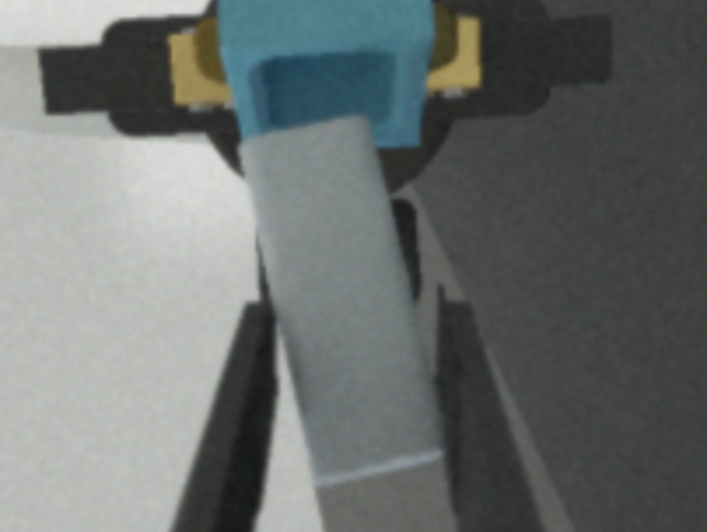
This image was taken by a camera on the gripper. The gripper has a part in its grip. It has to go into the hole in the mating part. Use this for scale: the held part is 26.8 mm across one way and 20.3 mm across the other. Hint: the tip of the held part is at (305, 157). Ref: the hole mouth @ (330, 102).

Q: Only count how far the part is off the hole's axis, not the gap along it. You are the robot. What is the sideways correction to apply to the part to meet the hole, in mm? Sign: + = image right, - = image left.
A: +5 mm
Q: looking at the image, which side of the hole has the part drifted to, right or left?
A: left
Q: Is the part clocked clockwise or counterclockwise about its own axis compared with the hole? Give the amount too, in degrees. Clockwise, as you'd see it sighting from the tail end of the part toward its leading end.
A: Clockwise, 1 degree
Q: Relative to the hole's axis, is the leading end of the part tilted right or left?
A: Left
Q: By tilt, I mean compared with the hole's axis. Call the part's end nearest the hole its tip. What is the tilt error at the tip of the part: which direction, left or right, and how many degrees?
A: Left, 10°
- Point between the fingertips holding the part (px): (356, 339)
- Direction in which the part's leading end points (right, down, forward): [-0.23, -0.96, 0.17]
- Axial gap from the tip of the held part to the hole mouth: 9 mm
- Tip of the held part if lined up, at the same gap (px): (333, 152)
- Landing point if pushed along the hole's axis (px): (302, 108)
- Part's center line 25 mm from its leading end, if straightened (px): (313, 305)
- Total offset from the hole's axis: 5 mm
